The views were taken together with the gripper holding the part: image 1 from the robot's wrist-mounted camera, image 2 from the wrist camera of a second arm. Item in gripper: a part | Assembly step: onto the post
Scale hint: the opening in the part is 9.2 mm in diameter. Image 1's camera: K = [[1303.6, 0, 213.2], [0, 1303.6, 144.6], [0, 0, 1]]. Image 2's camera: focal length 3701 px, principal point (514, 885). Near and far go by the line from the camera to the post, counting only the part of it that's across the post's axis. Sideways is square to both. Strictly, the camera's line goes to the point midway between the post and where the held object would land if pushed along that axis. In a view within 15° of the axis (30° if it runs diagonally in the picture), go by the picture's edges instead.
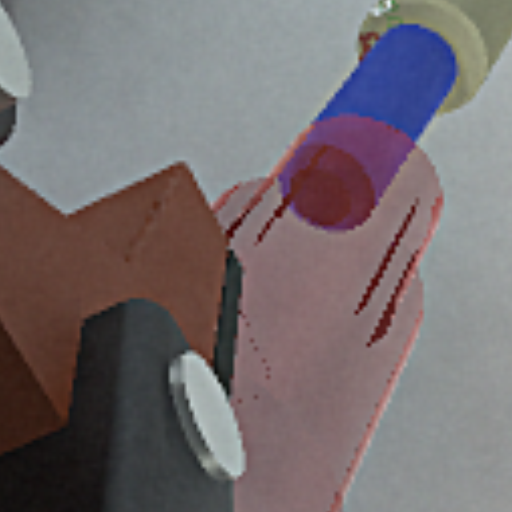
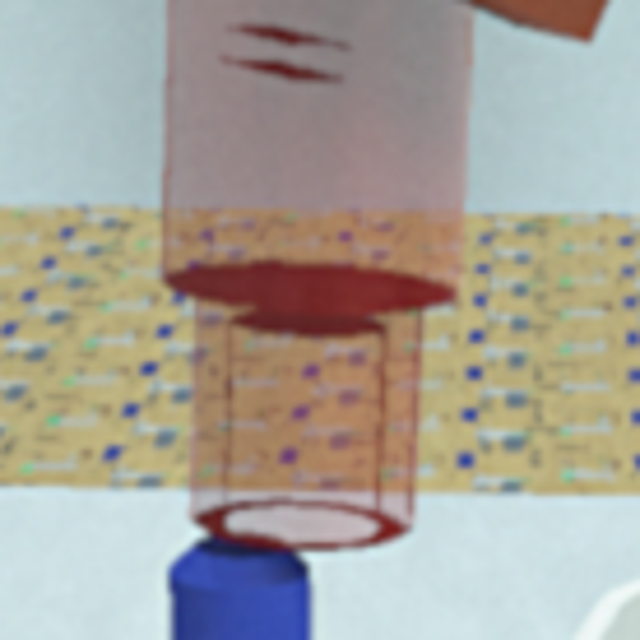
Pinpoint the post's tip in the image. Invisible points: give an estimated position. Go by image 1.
(319, 197)
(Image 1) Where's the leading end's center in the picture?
(361, 189)
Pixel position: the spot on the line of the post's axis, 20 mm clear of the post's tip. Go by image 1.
(217, 339)
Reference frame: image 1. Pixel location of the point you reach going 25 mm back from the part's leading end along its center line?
(250, 372)
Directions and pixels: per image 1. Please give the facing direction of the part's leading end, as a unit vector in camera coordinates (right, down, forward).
[0.38, -0.45, 0.81]
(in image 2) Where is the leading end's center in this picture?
(301, 524)
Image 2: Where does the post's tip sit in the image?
(239, 544)
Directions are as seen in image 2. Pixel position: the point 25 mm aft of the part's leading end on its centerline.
(317, 100)
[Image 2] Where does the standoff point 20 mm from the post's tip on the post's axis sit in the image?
(233, 207)
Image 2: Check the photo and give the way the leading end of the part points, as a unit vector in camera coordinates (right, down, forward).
[-0.06, 0.94, 0.33]
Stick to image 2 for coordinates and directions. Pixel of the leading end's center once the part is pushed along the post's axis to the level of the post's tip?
(301, 533)
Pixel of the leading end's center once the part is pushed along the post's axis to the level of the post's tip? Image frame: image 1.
(363, 185)
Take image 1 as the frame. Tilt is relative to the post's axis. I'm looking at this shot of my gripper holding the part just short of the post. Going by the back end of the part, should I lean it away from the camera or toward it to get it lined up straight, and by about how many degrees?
Away from the camera, 3°
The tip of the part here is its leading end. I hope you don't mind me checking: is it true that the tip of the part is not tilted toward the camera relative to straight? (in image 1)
Yes
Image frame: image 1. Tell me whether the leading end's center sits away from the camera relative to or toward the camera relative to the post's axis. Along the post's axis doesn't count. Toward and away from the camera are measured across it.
toward
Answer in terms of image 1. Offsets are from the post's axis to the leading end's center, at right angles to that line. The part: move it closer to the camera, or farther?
Farther
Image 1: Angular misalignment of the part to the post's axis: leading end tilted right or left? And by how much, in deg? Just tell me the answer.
left, 1°
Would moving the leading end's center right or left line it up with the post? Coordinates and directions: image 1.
left
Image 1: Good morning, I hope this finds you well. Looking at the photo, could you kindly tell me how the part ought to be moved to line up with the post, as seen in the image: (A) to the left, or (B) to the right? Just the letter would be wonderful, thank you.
A
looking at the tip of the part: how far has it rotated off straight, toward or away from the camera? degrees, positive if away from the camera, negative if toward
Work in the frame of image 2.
-2°
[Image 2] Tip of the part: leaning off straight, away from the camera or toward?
Toward
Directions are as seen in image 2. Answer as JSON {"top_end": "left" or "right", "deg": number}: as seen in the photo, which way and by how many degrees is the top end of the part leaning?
{"top_end": "right", "deg": 3}
